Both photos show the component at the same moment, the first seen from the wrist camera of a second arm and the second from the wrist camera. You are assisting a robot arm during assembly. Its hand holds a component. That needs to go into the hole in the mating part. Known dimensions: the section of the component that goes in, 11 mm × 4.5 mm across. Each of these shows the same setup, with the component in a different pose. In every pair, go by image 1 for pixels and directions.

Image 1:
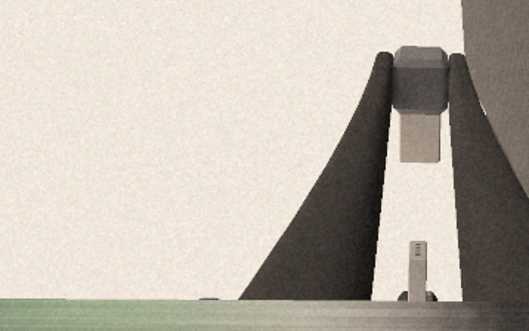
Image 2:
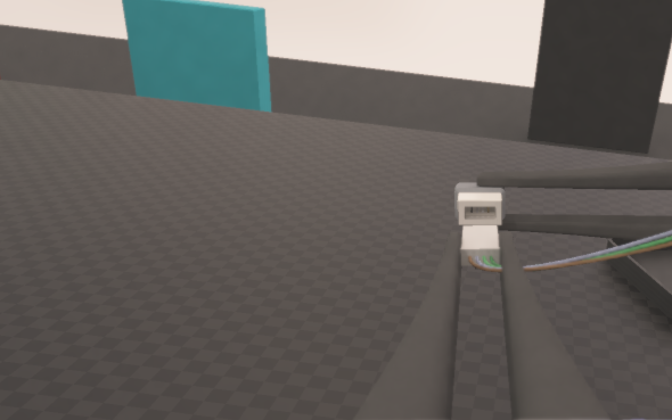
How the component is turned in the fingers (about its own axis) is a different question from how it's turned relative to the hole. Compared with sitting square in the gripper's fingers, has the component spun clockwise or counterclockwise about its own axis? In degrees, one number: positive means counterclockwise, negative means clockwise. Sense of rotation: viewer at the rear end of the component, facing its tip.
0.0
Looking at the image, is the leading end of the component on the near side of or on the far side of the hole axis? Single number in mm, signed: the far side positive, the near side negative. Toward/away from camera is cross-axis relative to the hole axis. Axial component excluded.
0
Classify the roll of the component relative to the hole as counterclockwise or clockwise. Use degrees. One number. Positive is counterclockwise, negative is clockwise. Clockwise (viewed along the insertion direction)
0.0
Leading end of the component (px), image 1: (417, 249)
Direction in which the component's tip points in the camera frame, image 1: [0.03, -0.96, -0.28]
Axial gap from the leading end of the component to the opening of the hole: 25 mm

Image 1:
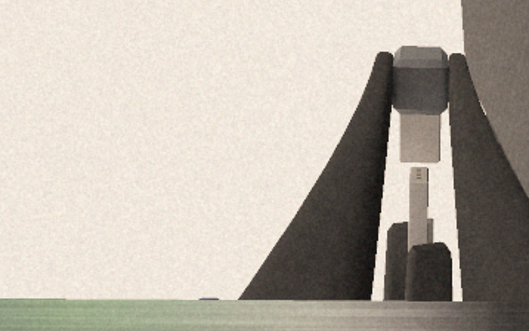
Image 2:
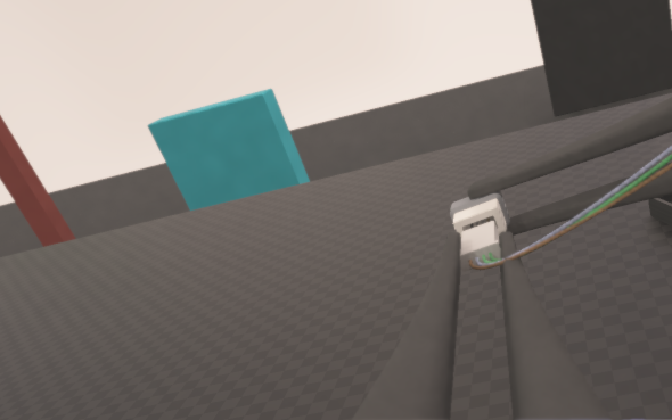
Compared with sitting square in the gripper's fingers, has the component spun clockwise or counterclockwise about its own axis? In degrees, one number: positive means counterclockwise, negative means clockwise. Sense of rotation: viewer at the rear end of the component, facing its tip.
20.1
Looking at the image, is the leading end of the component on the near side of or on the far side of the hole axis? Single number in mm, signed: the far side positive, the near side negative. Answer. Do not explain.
0
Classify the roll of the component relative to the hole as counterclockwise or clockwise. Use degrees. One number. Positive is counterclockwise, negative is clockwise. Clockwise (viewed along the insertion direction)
0.0
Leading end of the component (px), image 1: (419, 173)
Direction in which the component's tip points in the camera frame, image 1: [0.03, -0.96, -0.28]
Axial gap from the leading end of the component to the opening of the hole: 5 mm
